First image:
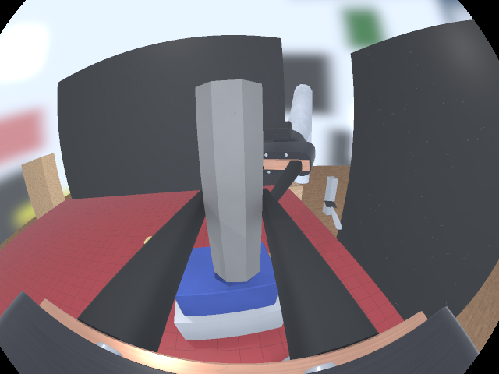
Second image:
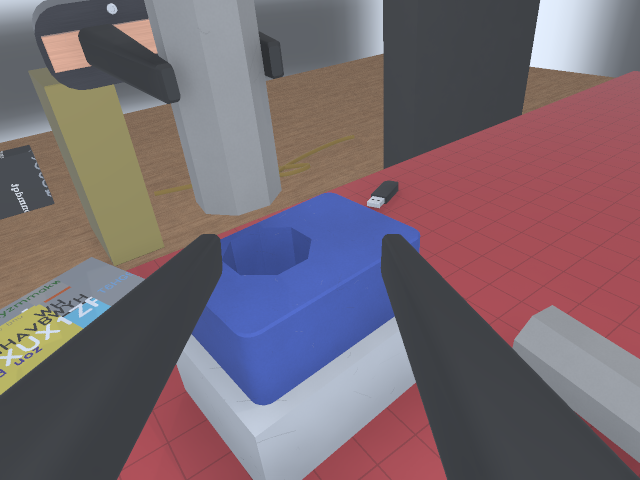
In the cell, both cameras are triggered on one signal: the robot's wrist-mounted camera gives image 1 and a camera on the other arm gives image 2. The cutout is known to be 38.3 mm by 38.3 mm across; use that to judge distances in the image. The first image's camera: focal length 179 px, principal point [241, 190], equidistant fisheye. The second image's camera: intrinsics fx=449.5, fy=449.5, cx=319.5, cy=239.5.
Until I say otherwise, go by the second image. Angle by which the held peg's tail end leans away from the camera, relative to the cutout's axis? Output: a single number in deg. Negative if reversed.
1
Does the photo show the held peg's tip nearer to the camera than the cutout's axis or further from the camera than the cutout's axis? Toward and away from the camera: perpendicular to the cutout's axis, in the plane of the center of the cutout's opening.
further
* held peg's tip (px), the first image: [237, 265]
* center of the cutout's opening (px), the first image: [234, 270]
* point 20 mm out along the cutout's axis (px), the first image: [233, 254]
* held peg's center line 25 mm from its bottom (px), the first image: [235, 241]
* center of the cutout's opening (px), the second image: [267, 249]
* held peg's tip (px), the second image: [239, 195]
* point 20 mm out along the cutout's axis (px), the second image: [260, 210]
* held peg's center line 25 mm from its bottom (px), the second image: [228, 141]
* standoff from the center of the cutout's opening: 22 mm
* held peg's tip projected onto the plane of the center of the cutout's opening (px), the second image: [247, 237]
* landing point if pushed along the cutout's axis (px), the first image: [238, 282]
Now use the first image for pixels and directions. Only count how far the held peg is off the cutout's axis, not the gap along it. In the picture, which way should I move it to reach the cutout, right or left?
left
